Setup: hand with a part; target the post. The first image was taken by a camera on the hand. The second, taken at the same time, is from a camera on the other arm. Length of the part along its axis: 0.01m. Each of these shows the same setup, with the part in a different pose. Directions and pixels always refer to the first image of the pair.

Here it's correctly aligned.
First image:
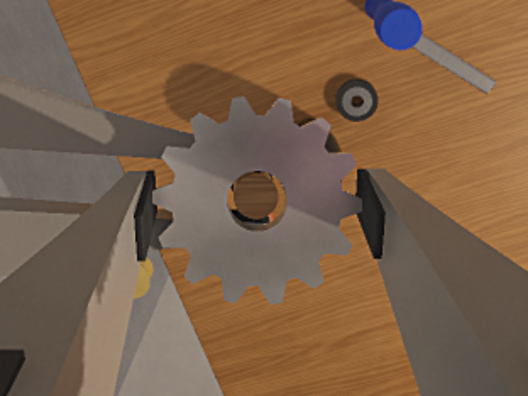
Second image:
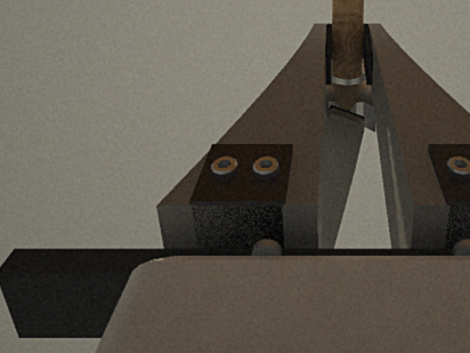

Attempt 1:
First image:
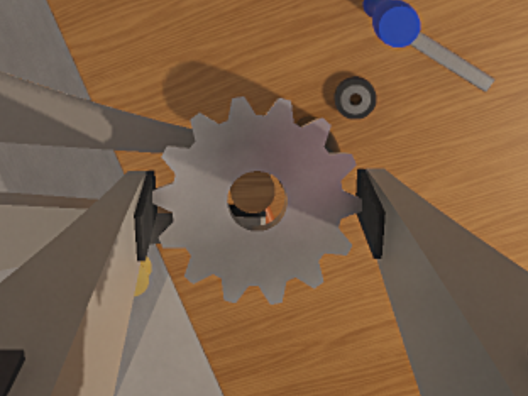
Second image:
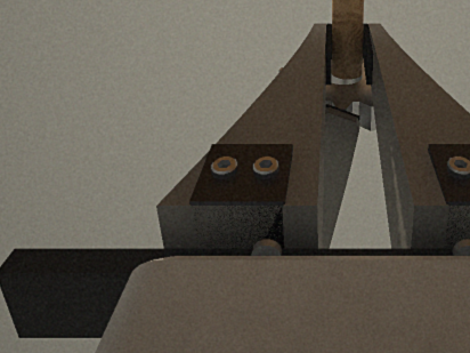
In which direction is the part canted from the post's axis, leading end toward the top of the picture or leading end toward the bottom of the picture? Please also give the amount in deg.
0°
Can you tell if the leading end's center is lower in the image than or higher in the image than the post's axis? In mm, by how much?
2 mm lower
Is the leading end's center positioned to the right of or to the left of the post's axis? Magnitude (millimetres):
1 mm right
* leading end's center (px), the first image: [256, 197]
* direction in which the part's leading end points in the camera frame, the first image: [-0.01, -0.04, 1.00]
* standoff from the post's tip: 2 mm

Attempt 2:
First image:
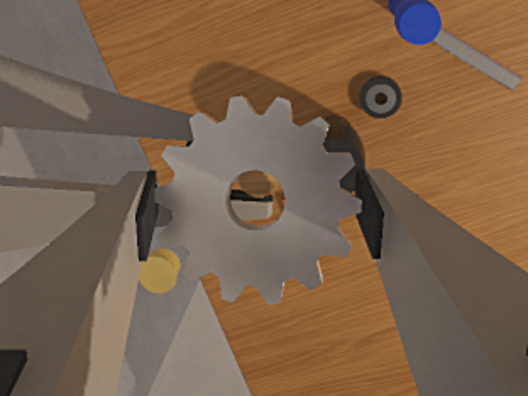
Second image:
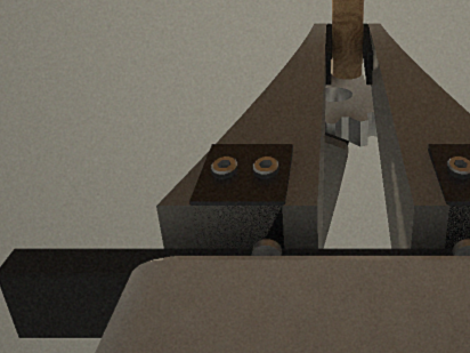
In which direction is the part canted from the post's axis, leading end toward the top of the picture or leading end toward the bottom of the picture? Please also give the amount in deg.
1° down
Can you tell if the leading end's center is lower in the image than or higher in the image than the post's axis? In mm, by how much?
5 mm lower
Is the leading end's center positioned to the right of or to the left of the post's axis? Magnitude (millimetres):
0 mm
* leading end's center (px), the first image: [258, 197]
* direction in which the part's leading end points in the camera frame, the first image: [0.13, -0.02, 0.99]
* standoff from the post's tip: 10 mm

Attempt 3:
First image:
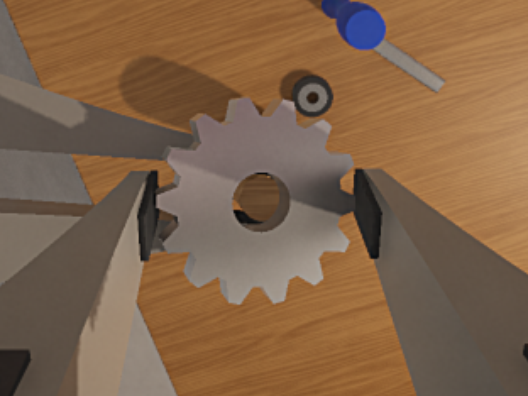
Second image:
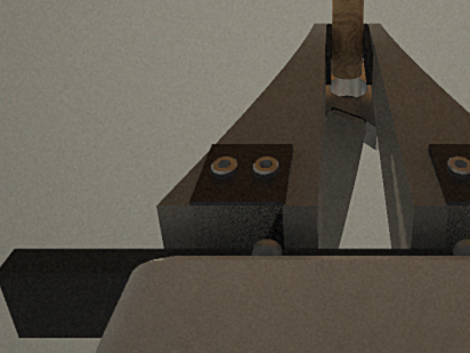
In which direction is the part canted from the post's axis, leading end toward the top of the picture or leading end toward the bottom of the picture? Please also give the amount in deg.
1° up
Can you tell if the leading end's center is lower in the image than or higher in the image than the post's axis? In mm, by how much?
1 mm higher
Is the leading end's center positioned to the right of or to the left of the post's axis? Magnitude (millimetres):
4 mm left
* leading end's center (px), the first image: [252, 197]
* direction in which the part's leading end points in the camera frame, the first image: [-0.24, -0.08, 0.97]
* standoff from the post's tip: 4 mm

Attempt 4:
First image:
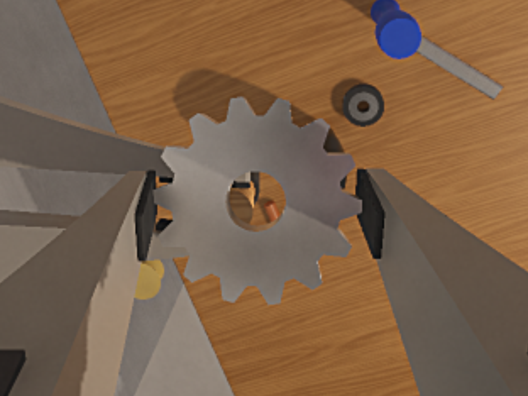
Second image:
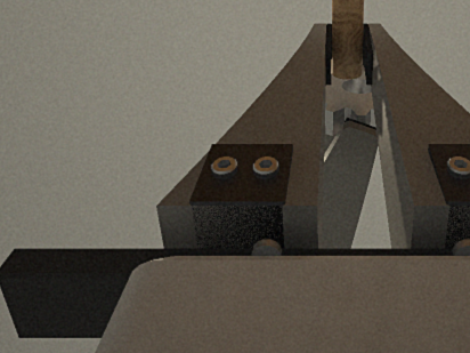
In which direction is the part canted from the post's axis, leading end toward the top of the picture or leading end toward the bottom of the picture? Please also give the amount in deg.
0°
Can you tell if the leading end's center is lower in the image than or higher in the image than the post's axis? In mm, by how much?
5 mm higher
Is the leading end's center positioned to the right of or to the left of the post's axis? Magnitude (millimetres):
8 mm right
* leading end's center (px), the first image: [257, 197]
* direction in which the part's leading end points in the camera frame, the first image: [0.08, -0.05, 1.00]
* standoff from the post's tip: 10 mm

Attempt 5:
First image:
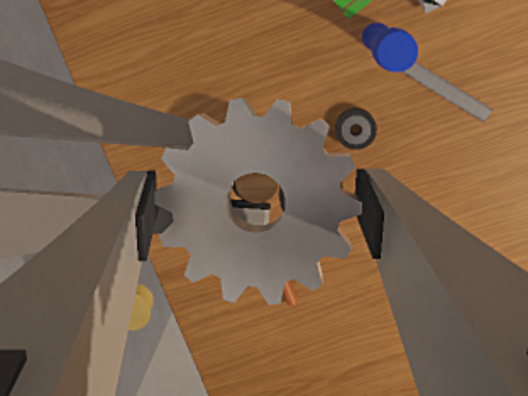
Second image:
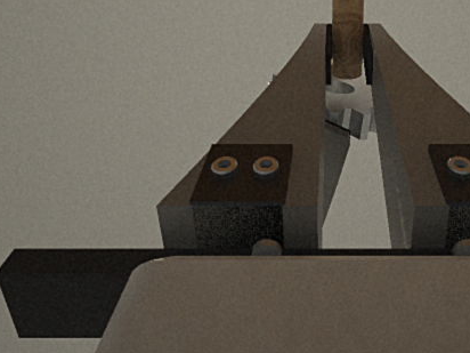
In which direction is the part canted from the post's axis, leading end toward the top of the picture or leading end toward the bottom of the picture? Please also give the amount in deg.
7° up
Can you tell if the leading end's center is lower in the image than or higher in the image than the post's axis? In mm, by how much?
4 mm lower
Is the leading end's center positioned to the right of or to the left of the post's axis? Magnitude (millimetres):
0 mm
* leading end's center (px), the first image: [258, 197]
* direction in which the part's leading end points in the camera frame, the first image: [0.12, -0.09, 0.99]
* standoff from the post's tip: 7 mm
